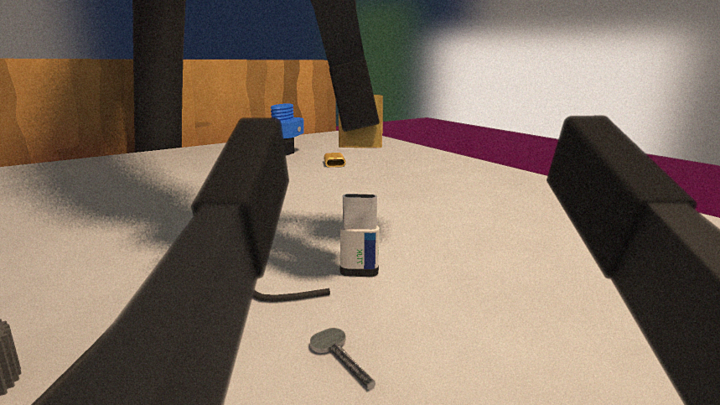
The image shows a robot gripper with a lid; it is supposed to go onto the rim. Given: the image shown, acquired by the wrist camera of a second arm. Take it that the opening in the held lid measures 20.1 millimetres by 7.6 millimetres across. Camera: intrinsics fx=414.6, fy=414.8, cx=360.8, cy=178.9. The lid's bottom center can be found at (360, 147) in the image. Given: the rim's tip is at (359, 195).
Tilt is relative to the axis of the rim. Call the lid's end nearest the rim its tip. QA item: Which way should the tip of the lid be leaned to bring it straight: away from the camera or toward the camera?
The tip should be leaned 14° away from the camera.
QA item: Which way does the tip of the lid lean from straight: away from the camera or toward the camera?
The tip leans 14° toward the camera.
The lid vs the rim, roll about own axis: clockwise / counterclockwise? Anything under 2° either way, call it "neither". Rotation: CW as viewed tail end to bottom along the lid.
neither
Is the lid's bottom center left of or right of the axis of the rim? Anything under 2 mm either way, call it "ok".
ok
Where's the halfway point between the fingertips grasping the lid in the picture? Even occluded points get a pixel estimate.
(362, 128)
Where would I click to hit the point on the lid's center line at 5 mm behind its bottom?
(360, 138)
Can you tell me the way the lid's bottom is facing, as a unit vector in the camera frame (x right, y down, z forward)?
[-0.01, 1.00, 0.04]
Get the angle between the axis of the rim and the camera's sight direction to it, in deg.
71
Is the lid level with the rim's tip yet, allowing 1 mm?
no
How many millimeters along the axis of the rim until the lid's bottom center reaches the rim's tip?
27.7 mm
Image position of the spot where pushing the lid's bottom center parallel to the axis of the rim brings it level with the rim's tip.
(359, 195)
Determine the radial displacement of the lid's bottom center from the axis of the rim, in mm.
0.1
